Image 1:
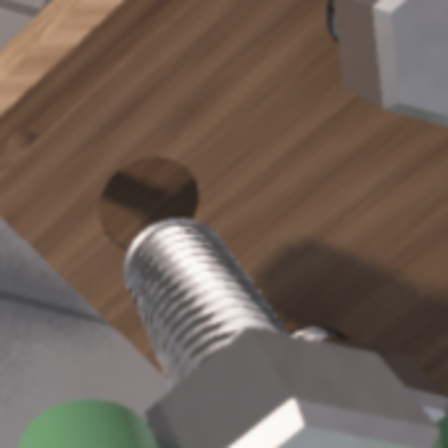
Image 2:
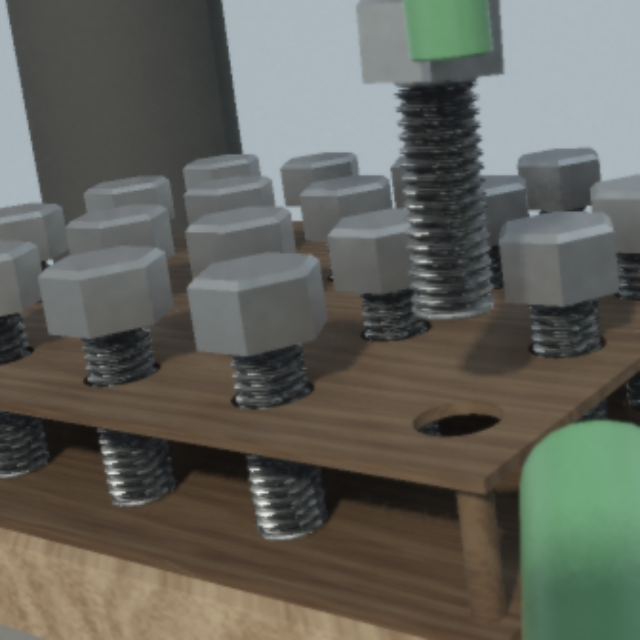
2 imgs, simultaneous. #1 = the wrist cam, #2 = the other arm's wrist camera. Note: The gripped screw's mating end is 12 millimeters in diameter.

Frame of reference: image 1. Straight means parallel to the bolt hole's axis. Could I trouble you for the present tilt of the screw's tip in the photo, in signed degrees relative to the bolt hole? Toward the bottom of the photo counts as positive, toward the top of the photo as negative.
-2.2°
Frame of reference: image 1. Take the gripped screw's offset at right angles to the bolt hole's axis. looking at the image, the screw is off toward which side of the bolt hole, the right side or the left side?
the left side
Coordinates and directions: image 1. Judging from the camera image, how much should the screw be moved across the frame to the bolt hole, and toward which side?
0.9 mm toward the right
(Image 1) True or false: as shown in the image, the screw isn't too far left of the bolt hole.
False
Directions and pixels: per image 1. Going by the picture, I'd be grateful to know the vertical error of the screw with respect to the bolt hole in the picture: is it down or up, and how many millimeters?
Down, 1.0 mm
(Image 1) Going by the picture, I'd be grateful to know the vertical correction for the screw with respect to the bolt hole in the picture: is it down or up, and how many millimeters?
Up, 1.0 mm
